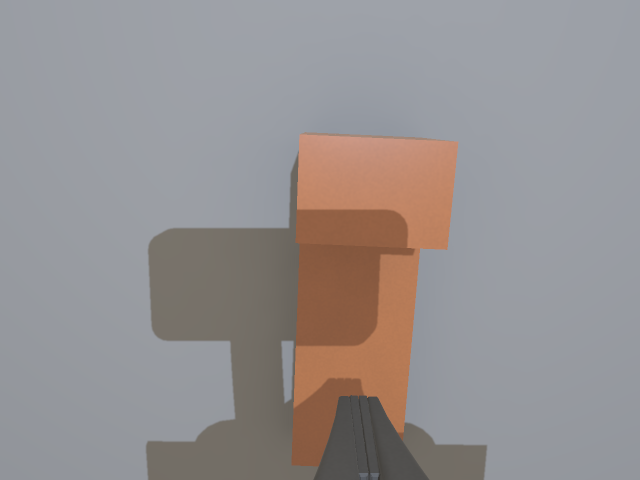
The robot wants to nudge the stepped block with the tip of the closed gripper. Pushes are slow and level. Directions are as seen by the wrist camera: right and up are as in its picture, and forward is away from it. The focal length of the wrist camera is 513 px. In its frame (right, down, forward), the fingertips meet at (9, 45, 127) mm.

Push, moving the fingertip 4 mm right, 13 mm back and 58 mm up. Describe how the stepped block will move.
It slides along with almost no turn.

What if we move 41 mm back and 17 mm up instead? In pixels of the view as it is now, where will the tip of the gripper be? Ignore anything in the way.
(374, 406)
